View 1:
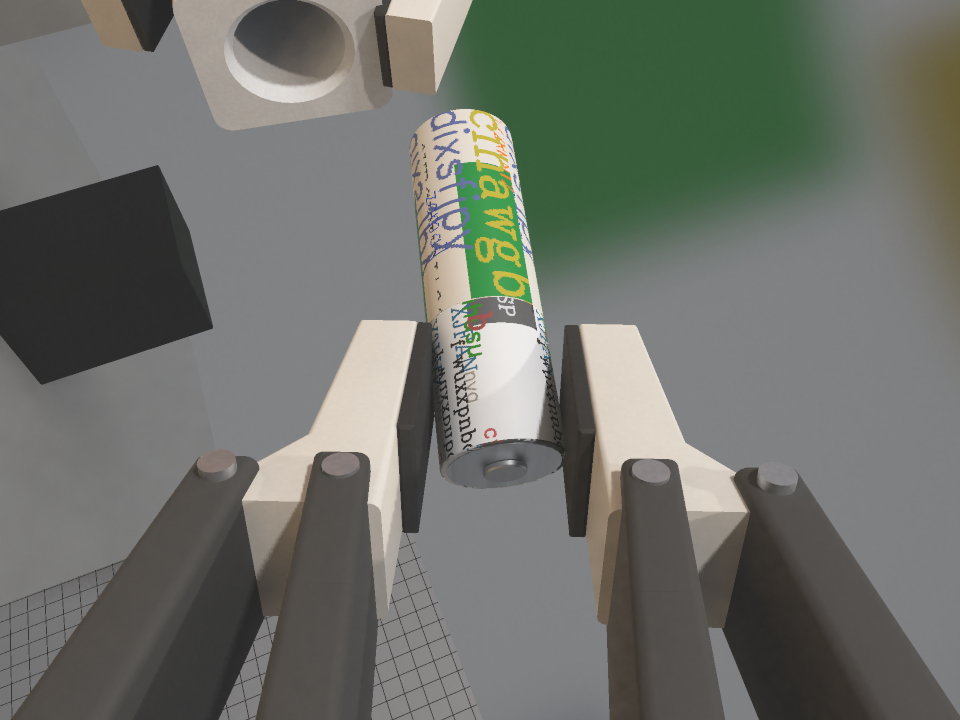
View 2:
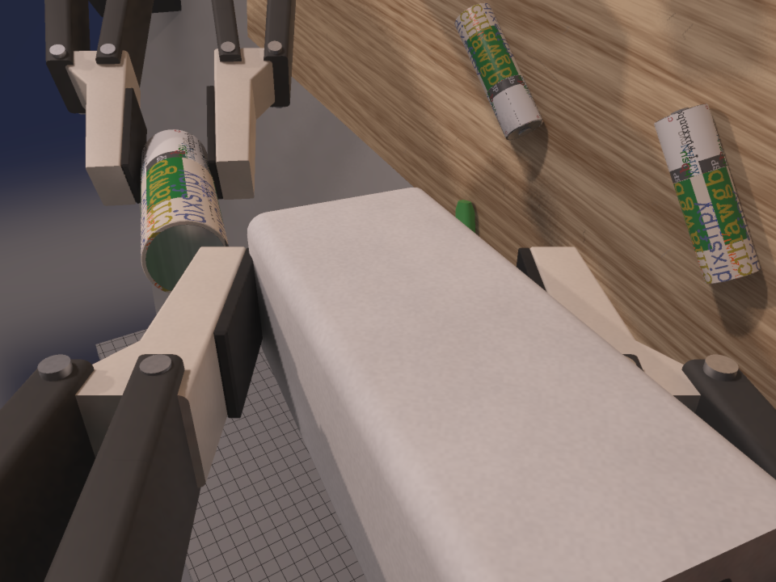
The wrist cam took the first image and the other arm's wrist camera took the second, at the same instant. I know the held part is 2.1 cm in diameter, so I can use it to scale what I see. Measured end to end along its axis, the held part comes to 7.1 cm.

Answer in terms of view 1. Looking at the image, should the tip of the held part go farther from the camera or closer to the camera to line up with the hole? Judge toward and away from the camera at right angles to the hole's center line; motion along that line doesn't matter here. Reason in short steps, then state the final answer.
View 1: leading end at (460, 146), hole at (290, 53)
View 2: leading end at (186, 260), hole at (344, 270)
Let g be the gap along the axis, d the offset away from view 1's camera, and s the offset to the right in view 1
s ≈ 30.3 mm
In view 1 it looks 20.3 mm out along the axis: 0.64 g + 0.76 d - 0.1 s = 20.3
In view 2 it looks 25.1 mm out along the axis: 0.57 g - 0.69 d + 0.45 s = 25.1
Solving: g = 28.4 mm, d = 6.8 mm
Answer: Closer

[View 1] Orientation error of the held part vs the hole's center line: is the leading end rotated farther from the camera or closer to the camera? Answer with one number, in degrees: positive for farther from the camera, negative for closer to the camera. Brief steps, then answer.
If it were straight, the held part would be seen about 48° from end-on
It's seen about 47° from end-on
Its tail end leans 48 - 47 = 1° closer to the camera, so its leading end points farther from the camera
Answer: 1

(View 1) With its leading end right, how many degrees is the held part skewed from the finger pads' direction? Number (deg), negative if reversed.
-8

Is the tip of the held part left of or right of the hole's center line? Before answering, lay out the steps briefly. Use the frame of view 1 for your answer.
Leading end at (460, 146), hole at (290, 53)
Gap along the axis ≈ 28.2 mm
Pushed straight in, it lands at (434, 51)
Its miss has a component of 140.9 px right
Scale that way ≈ 4.66 px/mm
Offset = 140.9 / 4.66 = 30.2 mm
Answer: Right

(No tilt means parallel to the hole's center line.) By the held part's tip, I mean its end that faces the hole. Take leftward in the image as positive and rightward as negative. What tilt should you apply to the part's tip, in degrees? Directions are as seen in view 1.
6°

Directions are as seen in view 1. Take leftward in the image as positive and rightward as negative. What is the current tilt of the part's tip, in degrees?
-6°
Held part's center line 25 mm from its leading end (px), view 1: (474, 244)
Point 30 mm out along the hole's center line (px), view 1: (307, 160)
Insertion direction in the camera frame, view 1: [-0.21, -0.86, 0.46]
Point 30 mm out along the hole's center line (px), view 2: (304, 217)
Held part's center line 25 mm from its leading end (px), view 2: (181, 217)
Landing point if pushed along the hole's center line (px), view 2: (208, 319)
